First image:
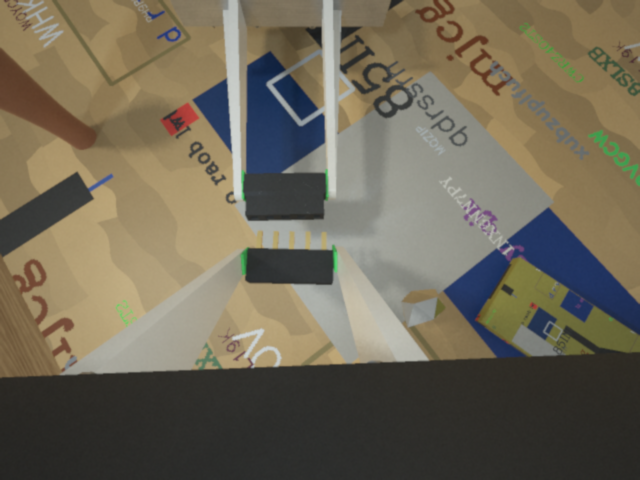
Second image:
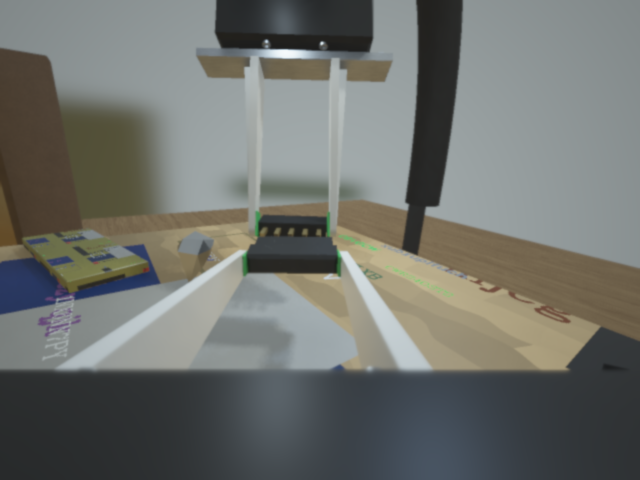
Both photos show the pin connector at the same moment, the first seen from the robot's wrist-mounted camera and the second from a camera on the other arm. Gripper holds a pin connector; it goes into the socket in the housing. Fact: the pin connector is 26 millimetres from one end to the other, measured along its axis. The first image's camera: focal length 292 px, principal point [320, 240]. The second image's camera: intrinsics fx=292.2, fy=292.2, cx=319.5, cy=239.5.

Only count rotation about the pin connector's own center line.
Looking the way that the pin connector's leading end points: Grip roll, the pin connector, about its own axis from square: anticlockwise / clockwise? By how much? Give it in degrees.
0 deg
